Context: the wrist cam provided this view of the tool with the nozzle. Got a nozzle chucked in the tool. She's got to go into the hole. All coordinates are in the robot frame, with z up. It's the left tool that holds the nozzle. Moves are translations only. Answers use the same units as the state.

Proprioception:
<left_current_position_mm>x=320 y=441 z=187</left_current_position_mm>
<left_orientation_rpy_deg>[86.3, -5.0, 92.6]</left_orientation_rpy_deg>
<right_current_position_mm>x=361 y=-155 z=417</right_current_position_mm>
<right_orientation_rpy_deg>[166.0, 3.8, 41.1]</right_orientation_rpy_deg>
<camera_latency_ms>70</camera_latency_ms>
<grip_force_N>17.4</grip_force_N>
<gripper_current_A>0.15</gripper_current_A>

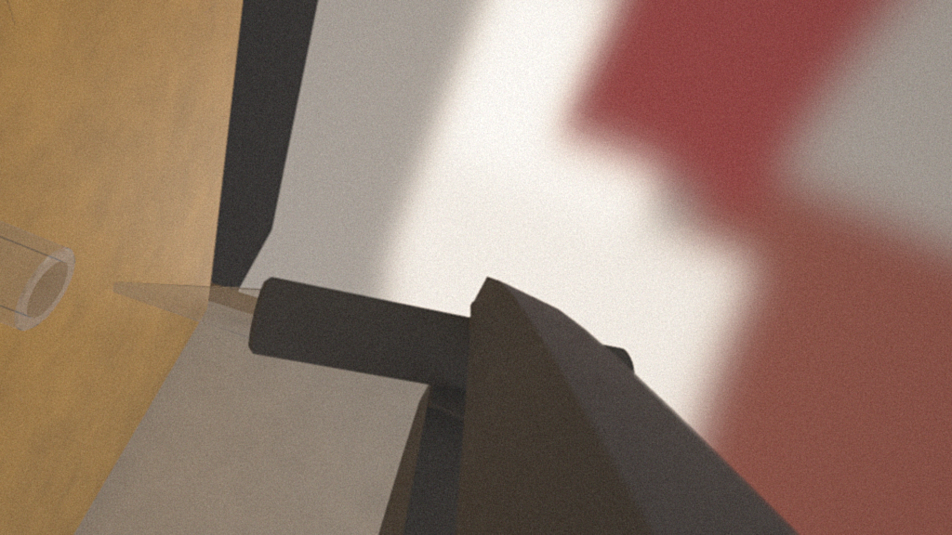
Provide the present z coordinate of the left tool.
187 mm
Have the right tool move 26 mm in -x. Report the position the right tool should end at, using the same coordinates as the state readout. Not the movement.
x=335 y=-155 z=417
